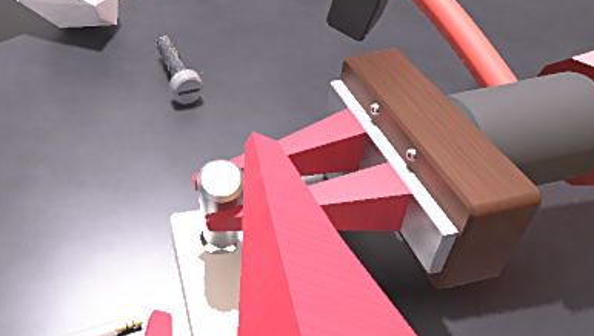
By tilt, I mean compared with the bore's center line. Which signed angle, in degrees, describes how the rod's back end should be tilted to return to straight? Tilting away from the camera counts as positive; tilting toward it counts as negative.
+15°

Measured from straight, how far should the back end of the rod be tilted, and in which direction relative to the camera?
15°, away from the camera

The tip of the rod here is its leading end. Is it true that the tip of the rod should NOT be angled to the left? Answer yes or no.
no

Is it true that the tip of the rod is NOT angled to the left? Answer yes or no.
yes
